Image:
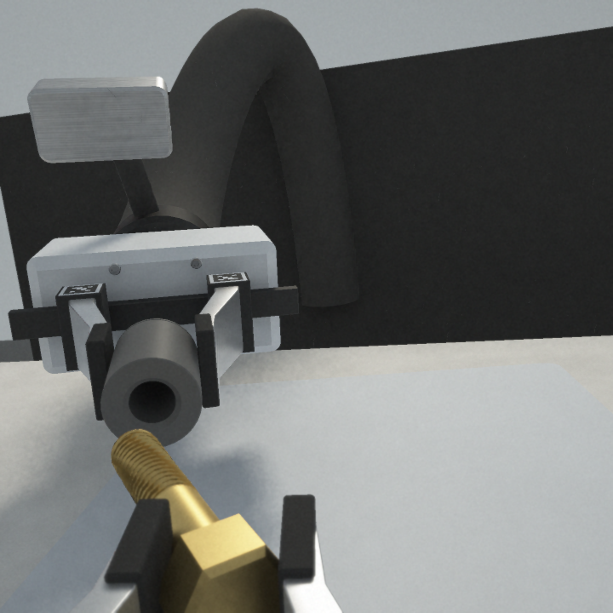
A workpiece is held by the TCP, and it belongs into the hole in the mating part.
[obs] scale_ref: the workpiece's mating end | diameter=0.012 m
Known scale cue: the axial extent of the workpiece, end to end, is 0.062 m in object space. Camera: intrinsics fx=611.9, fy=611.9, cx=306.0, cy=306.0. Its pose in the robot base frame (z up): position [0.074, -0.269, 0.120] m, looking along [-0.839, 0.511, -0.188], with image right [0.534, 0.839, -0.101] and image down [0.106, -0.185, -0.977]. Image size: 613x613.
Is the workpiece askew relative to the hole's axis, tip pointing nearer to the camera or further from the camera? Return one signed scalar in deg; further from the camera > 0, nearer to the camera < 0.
+5
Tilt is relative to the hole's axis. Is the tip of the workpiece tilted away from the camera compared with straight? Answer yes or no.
yes
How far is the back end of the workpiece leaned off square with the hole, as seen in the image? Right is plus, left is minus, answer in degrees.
19°
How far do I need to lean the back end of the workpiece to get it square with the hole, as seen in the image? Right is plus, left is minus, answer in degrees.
-19°
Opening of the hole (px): (152, 404)
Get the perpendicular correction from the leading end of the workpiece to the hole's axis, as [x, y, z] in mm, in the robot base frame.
[1.3, 3.2, 0.2]
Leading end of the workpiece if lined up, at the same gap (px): (148, 447)
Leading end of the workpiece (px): (134, 451)
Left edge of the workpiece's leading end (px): (110, 453)
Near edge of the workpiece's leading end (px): (136, 429)
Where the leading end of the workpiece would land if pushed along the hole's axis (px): (140, 407)
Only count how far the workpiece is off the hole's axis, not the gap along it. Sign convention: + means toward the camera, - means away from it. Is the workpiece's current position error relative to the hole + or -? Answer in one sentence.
The error is -.
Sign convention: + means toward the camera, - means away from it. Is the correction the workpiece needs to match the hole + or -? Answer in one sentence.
The correction is +.
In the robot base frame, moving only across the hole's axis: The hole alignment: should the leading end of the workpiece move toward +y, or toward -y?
+y
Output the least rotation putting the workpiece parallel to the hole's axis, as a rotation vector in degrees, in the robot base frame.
[-2, 0, -19]
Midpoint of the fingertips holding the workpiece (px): (231, 558)
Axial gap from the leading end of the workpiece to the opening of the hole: 0.0253 m
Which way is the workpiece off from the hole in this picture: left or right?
left
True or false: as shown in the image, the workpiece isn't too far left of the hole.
False
